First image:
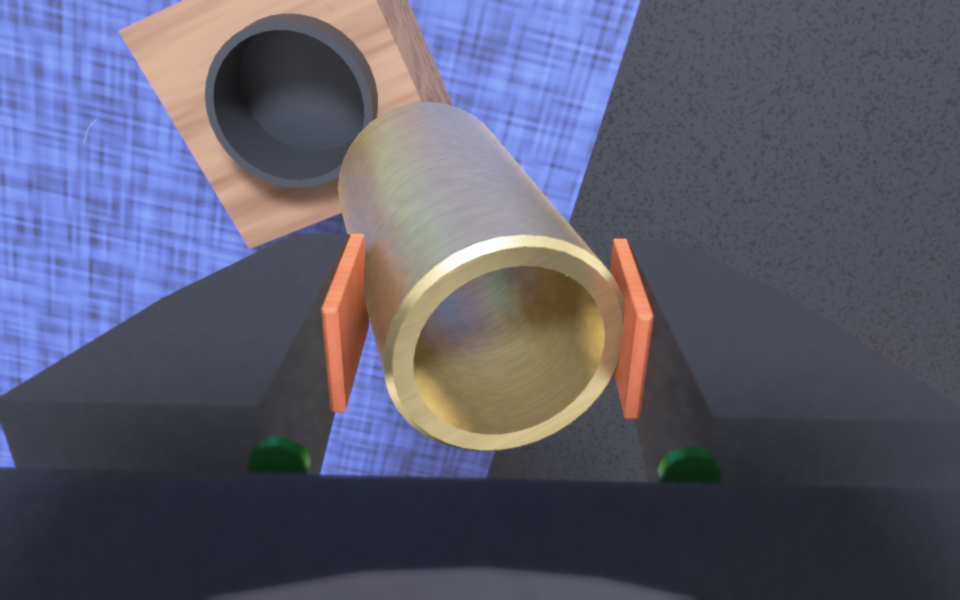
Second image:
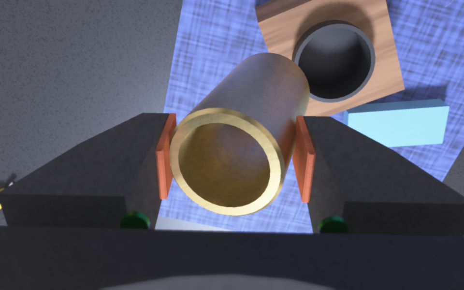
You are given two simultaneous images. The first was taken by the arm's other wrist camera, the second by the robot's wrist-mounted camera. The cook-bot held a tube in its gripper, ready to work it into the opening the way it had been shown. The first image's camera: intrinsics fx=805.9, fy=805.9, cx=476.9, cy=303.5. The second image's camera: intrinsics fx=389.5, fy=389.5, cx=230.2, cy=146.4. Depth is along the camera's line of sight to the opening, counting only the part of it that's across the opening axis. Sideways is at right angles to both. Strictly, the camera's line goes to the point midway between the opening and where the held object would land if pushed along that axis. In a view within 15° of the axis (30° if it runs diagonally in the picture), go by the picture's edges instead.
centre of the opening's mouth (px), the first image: [289, 108]
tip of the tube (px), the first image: [424, 187]
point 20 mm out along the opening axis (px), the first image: [268, 132]
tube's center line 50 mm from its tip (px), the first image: [491, 317]
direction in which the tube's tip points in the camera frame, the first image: [-0.24, -0.48, 0.84]
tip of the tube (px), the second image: [267, 94]
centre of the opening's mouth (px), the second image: [334, 65]
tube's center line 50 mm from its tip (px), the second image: [233, 150]
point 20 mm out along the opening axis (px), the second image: [343, 78]
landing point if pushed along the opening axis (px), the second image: [261, 60]
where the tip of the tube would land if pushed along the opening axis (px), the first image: [439, 118]
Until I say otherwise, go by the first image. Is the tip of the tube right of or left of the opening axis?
right
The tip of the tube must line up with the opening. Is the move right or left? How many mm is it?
left, 32.7 mm
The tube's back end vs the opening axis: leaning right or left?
right
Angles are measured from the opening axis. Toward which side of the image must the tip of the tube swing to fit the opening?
Right
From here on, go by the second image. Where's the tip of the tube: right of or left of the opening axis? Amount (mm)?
left, 31.2 mm
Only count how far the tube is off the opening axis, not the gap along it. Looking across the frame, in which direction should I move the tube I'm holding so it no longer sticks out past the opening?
To the right.
